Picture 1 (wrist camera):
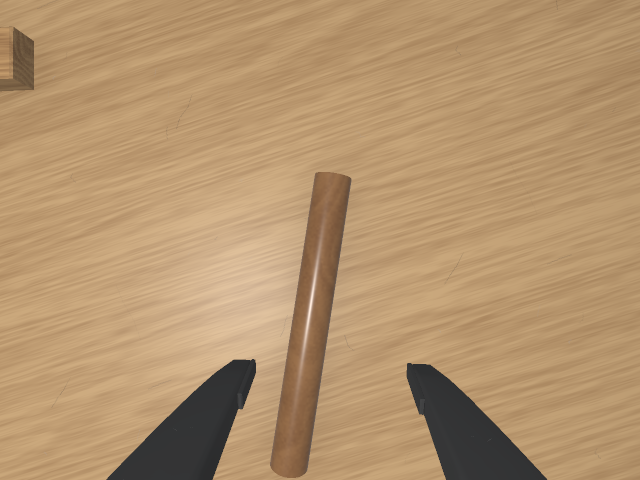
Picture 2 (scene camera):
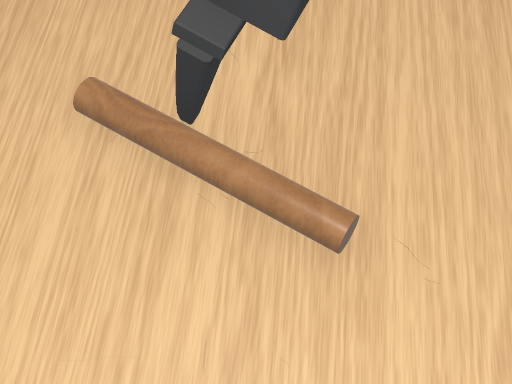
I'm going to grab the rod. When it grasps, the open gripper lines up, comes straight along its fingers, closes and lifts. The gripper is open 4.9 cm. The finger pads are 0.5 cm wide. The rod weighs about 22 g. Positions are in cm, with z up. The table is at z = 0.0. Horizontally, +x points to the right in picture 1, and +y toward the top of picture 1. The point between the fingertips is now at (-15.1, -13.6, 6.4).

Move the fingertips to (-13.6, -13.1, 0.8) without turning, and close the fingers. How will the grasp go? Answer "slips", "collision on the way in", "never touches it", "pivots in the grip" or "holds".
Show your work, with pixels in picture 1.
Open fingertips: (313, 318) and (414, 320)
Their height above the table: 0.8 cm
Way in: a finger hits the rod at (308, 333).
Answer: collision on the way in

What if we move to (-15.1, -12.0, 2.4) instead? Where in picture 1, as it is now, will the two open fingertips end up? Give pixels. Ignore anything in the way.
(276, 298) and (386, 300)

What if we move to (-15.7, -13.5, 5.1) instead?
(249, 350) and (383, 353)

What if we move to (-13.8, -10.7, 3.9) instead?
(304, 271) and (427, 273)

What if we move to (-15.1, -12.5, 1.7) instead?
(278, 307) and (384, 309)

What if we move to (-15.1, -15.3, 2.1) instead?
(276, 372) and (386, 375)

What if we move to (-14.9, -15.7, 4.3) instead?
(273, 402) and (401, 406)

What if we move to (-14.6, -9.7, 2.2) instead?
(289, 248) and (398, 249)
